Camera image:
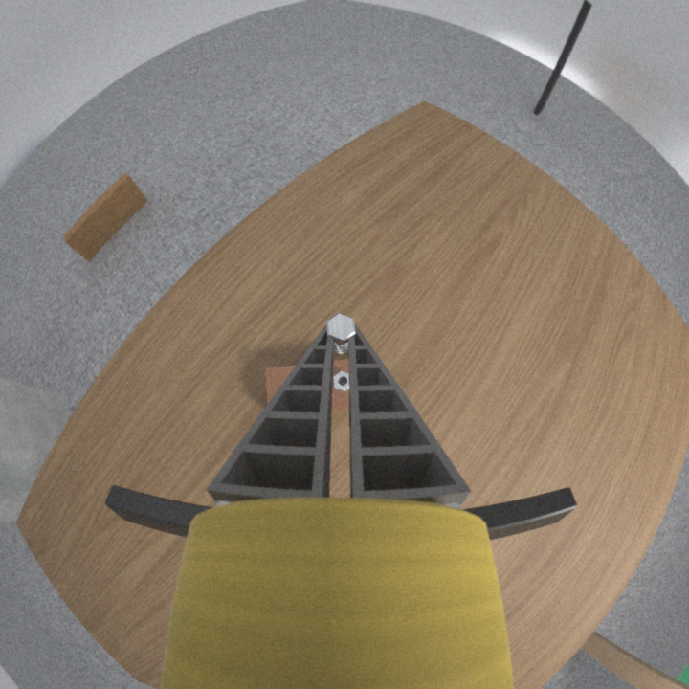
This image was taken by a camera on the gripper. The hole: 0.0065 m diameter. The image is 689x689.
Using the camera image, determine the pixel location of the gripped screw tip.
[341, 347]
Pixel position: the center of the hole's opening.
[342, 380]
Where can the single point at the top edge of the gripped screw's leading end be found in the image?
[341, 340]
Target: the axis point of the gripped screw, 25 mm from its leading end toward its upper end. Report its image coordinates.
[340, 327]
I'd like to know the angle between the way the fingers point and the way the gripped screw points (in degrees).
53°
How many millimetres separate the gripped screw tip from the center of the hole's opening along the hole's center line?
Unclear from nearly end-on: probably 84 to 107 mm. A look from the side would settle it.
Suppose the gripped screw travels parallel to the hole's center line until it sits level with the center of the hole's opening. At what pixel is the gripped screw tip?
[342, 380]
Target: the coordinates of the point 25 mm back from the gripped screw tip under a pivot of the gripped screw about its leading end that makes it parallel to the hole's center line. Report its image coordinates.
[340, 327]
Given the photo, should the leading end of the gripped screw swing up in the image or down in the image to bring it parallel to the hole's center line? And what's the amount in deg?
0°
